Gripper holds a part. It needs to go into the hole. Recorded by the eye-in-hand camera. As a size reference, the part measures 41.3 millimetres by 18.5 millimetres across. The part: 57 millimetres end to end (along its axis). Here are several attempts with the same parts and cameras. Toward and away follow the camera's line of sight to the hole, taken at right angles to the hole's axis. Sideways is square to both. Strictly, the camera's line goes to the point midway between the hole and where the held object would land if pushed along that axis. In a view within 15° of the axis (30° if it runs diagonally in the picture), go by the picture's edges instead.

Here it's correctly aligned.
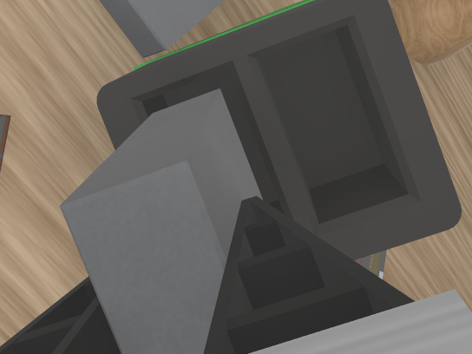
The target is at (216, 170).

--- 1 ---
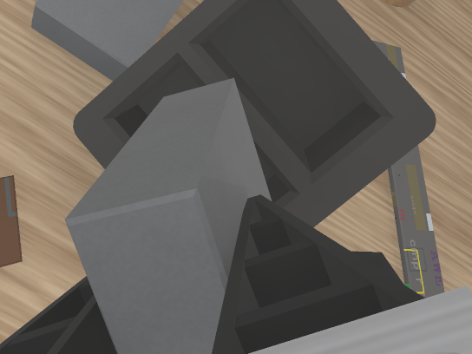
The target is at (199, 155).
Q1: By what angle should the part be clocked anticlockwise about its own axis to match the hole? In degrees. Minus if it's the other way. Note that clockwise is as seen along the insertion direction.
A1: 25
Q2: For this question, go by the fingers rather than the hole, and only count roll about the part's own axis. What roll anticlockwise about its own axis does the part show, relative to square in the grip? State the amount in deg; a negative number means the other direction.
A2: -4
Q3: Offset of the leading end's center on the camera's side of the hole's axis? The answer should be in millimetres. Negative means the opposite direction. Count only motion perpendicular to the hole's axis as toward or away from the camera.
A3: 4.3

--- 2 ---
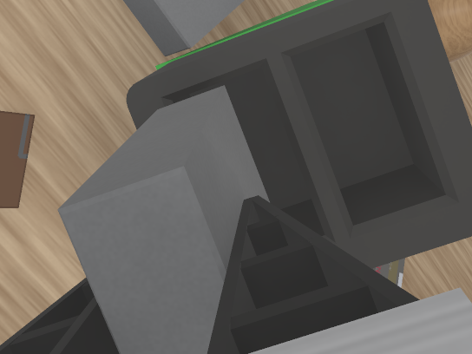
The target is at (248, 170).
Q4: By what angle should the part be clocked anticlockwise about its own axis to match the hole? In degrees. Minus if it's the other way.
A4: 0
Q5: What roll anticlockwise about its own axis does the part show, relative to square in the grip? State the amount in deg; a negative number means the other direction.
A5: 0

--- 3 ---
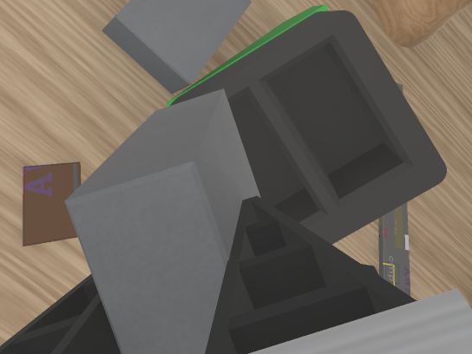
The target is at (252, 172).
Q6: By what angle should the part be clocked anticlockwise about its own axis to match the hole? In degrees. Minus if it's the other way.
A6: 13
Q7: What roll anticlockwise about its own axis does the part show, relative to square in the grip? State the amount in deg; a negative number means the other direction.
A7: -2
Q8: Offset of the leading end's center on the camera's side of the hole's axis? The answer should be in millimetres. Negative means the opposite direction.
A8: 11.4

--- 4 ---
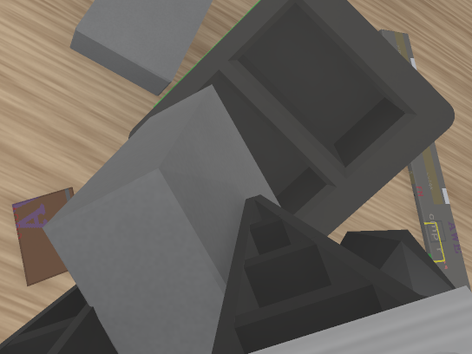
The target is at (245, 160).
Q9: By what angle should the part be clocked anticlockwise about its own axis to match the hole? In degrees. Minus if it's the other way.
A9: 16
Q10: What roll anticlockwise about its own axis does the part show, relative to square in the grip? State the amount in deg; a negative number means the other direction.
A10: 8
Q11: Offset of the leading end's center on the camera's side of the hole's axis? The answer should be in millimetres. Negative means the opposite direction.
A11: 5.0

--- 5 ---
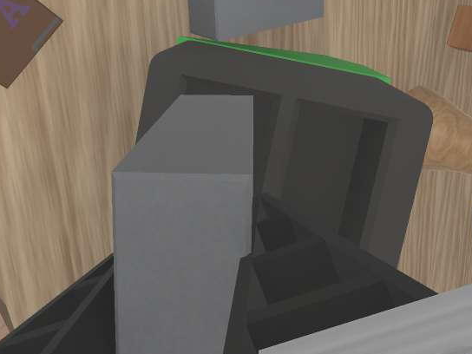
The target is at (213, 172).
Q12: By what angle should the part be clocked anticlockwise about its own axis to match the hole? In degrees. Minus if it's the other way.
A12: -11
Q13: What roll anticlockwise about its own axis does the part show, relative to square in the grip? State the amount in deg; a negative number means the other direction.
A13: -21
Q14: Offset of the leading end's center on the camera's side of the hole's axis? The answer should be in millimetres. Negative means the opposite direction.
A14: 4.3
